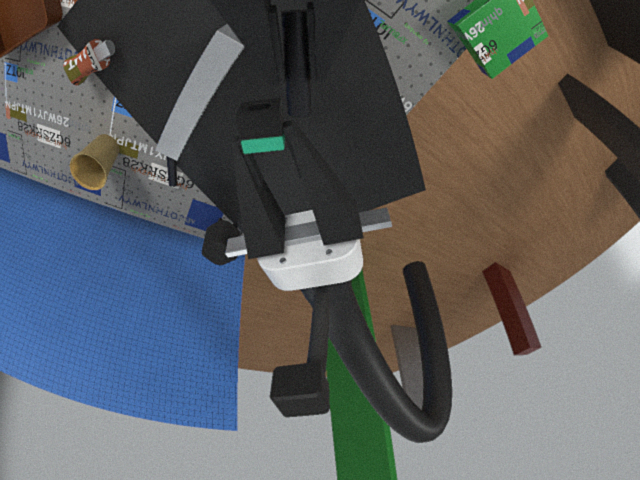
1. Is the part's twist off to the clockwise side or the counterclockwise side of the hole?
clockwise
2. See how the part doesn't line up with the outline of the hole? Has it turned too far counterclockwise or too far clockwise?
clockwise
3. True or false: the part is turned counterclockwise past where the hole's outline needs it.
False
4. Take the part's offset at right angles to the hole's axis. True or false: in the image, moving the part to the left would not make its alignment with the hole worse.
True
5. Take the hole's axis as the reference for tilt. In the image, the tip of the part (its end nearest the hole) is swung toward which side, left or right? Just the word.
left
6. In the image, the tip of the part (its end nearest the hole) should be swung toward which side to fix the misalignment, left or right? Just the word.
right
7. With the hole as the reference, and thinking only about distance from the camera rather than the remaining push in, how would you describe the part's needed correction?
Further from the camera
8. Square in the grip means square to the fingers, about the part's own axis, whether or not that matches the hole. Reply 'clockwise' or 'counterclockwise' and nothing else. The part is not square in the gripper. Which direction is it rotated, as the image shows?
clockwise
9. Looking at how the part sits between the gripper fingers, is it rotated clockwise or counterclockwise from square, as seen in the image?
Clockwise
